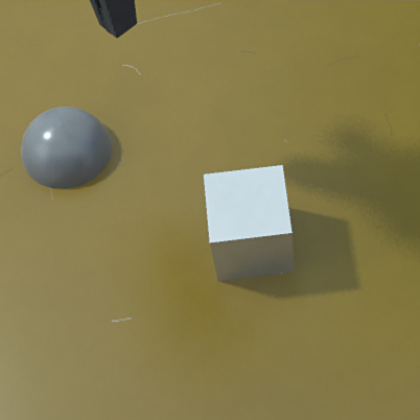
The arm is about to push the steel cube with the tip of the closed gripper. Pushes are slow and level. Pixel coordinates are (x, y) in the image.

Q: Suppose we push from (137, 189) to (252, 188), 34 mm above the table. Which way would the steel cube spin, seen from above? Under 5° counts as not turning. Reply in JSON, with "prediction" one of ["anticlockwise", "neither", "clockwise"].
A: {"prediction": "clockwise"}
